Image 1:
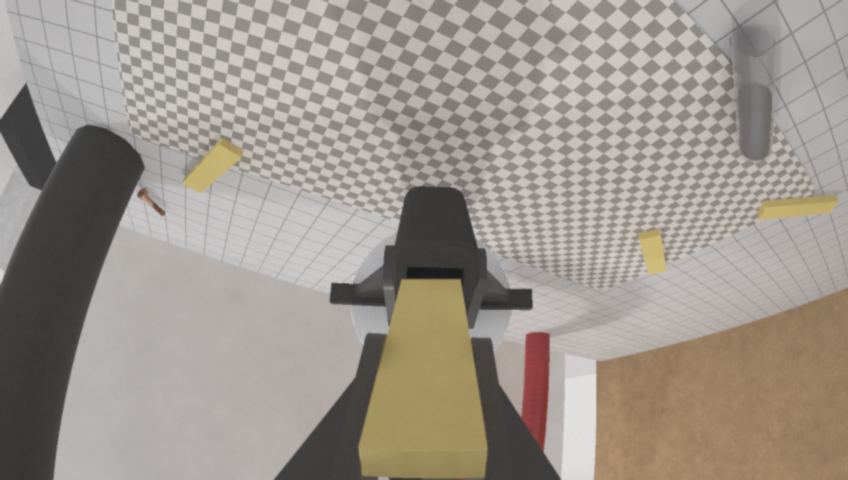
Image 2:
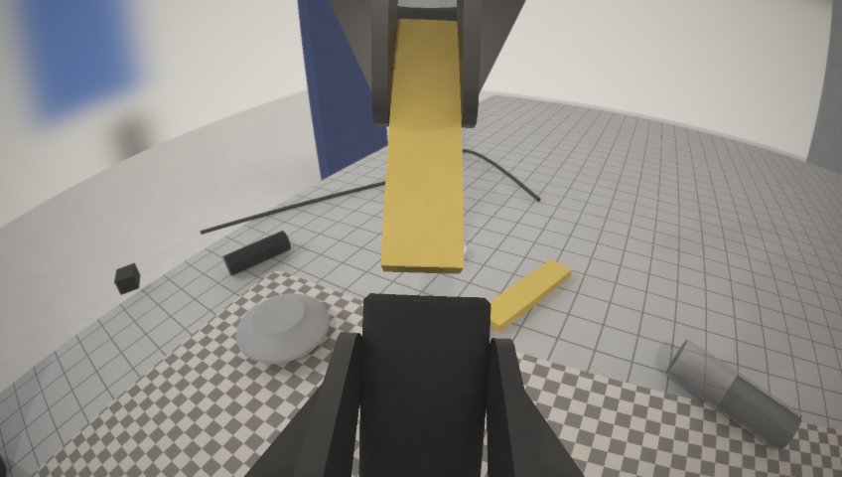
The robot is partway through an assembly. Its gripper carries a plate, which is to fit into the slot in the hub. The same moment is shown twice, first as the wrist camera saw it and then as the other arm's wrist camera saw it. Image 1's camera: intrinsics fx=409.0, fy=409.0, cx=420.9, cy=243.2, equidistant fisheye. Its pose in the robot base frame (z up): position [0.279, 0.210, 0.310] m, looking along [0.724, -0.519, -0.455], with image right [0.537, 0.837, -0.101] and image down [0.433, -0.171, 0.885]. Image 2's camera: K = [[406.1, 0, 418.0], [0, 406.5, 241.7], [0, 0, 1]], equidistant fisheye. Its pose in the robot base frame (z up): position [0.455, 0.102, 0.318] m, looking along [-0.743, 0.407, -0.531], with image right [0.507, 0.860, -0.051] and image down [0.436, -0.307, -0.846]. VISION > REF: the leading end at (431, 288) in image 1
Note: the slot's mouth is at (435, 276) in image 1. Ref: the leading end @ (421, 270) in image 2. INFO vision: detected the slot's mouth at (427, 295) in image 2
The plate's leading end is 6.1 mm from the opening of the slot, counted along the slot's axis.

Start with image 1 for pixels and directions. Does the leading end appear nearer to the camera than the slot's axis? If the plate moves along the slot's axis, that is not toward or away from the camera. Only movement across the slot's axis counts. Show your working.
Image 1: leading end at (431, 288), slot at (435, 276)
Image 2: leading end at (421, 270), slot at (427, 295)
Let g be the gap along the axis, d the offset away from image 1's camera, and s the offset to the right in image 1
s ≈ -1.5 mm
In image 1 it looks 3.9 mm out along the axis: 0.46 g + 0.89 d + 0.01 s = 3.9
In image 2 it looks 6.1 mm out along the axis: 1.0 g = 6.1
Solving: g = 6.1 mm, d = 1.2 mm
So: No

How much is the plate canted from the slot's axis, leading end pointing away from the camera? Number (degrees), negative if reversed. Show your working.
Leading end at (431, 288)
50 mm back along its center line: (427, 364)
If it were straight, that would be at (430, 393)
The difference has a component of 27.2 px nearer to the camera
At about 3.26 px/mm, that's 27.2 / 3.26 = 8.3 mm
Its back end leans asin(8.3 / 50) = 10° that way, so its leading end points further from the camera
So: 10

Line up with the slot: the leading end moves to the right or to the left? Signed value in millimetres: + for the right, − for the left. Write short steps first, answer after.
Leading end at (431, 288), slot at (435, 276)
Gap along the axis ≈ 6.1 mm
Pushed straight in, it lands at (431, 279)
Its miss has a component of 4.5 px to the left
Scale that way ≈ 2.9 px/mm
Offset = 4.5 / 2.9 = 1.6 mm
So: 1.6

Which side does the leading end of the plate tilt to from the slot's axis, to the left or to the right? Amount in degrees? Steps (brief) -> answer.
Leading end at (431, 288)
50 mm back along its center line: (427, 364)
If it were straight, that would be at (430, 393)
The difference has a component of 2.4 px to the left
At about 4.47 px/mm, that's 2.4 / 4.47 = 0.5 mm
Its back end leans asin(0.5 / 50) = 1° that way, so its leading end points to the right
So: 1° right

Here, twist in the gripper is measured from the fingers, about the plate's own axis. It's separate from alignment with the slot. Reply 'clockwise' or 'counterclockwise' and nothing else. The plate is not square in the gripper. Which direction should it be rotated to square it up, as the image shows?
clockwise

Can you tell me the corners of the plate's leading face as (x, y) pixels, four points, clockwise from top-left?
(401, 279), (460, 279), (459, 297), (402, 297)

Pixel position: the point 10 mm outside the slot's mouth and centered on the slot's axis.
(435, 291)

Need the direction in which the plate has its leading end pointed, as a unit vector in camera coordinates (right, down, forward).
[0.04, -0.23, 0.97]

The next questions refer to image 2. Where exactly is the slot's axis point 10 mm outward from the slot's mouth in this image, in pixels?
(428, 254)

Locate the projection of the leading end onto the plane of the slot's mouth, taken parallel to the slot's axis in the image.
(420, 295)
